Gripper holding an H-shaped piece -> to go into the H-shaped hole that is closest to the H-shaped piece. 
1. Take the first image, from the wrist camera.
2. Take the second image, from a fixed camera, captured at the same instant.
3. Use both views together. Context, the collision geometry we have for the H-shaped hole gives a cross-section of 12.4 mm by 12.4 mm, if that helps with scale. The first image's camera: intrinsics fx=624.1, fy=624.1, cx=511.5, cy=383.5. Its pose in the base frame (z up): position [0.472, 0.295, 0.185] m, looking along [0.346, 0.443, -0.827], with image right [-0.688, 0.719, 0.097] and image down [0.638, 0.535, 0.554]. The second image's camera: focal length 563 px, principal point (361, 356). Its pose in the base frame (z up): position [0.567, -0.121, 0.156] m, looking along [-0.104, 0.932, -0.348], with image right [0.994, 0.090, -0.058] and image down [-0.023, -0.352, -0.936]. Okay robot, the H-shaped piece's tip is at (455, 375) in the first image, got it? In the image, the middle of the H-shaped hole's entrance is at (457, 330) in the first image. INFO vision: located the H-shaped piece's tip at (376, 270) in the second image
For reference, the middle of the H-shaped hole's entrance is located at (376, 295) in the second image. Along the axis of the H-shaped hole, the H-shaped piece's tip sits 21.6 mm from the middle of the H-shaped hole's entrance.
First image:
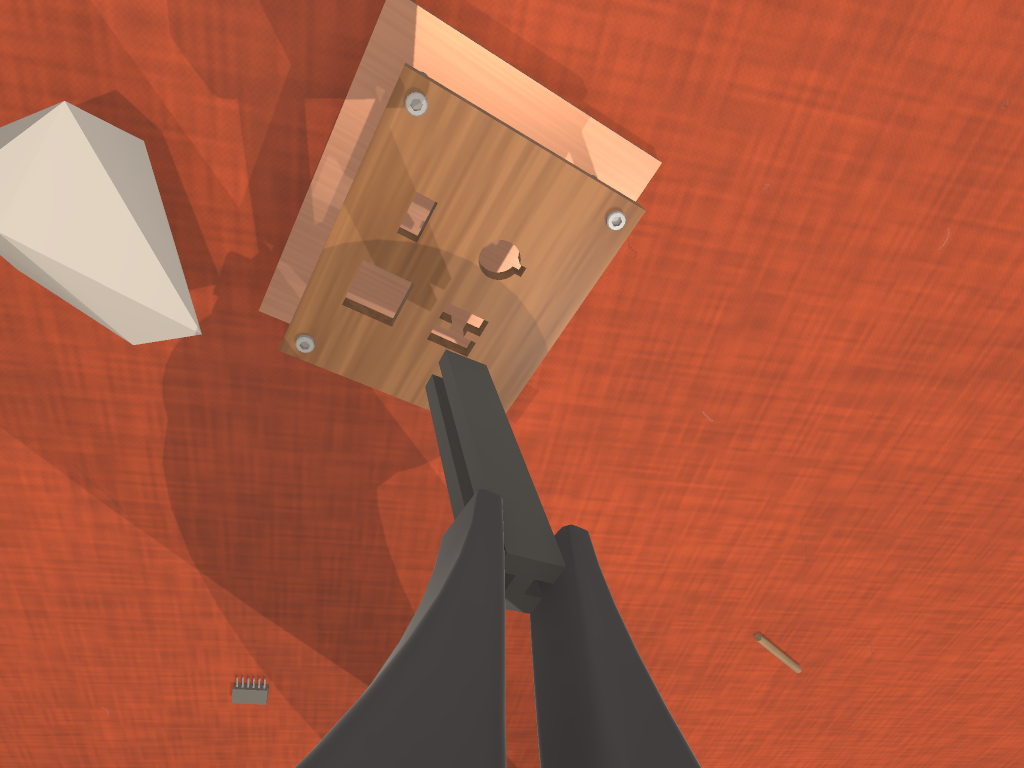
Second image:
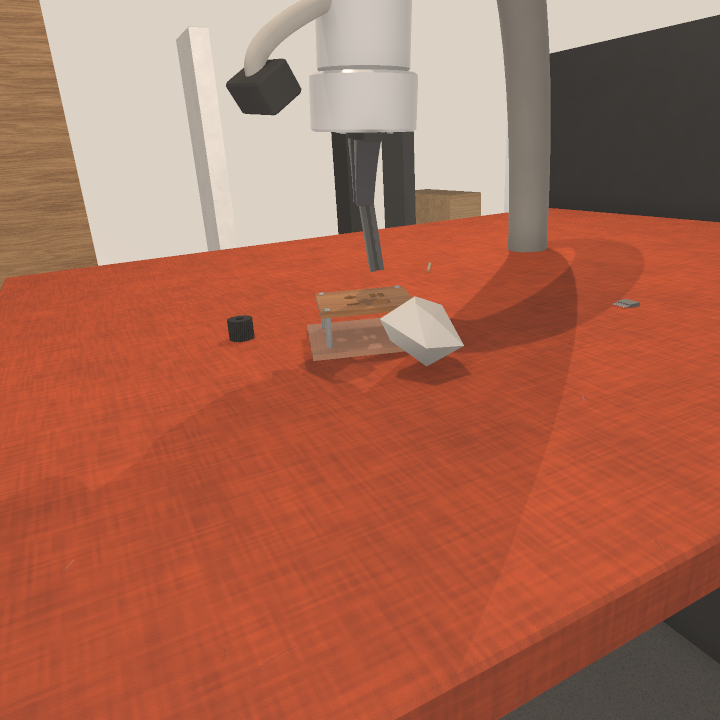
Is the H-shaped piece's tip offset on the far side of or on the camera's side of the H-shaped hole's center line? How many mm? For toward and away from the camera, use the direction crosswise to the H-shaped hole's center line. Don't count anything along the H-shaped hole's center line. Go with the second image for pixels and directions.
camera's side, 0.5 mm
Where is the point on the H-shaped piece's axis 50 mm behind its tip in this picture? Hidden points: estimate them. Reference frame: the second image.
(367, 210)
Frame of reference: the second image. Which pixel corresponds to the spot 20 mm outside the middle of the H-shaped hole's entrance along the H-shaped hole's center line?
(375, 272)
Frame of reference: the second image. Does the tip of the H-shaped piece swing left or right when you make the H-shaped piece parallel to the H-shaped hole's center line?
left
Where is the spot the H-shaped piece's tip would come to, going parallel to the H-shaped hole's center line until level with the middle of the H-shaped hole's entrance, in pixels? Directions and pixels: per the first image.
(454, 332)
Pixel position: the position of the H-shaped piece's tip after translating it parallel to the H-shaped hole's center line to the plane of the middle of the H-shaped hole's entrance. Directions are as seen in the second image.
(377, 295)
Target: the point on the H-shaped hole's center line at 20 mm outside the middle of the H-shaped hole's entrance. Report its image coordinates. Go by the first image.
(459, 370)
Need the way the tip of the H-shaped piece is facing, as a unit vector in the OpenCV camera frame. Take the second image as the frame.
[0.16, 0.95, 0.26]
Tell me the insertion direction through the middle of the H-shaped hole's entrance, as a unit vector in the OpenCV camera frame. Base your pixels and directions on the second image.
[0.06, 0.94, 0.35]
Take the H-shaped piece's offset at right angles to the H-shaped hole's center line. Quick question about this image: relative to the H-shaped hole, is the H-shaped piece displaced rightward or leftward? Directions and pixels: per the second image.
It's displaced rightward.
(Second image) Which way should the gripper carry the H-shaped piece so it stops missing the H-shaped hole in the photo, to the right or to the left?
It should carry it to the left.
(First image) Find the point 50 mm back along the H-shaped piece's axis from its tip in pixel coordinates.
(499, 519)
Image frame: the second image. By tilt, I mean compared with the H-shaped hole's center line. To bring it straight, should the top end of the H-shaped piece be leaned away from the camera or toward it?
Lean it 4.8 degrees toward the camera.
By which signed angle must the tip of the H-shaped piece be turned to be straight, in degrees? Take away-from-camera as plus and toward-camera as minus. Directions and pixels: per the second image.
+4.8°
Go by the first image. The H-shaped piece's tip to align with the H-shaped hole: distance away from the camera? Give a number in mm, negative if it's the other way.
-0.6
